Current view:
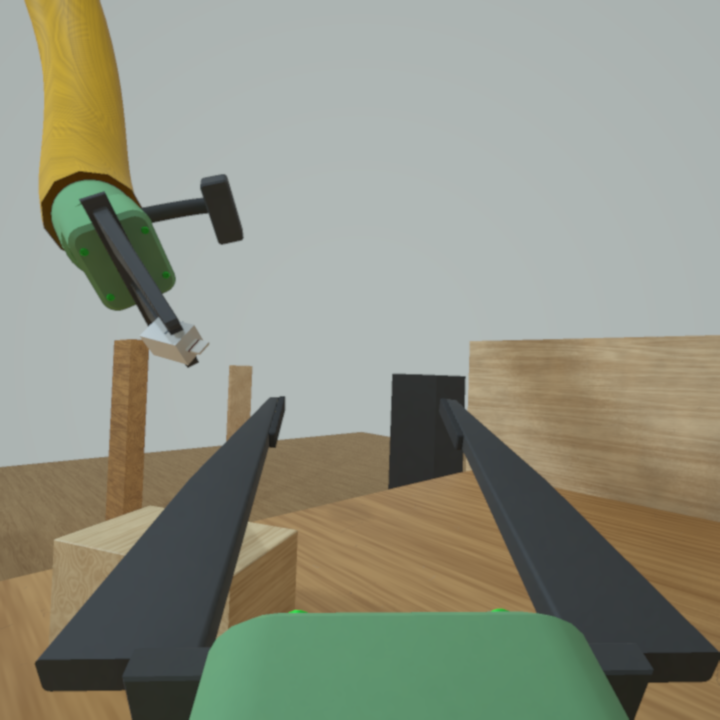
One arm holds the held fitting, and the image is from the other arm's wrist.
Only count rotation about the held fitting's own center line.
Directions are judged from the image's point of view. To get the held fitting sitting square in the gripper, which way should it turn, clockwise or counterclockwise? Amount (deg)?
clockwise, 6°
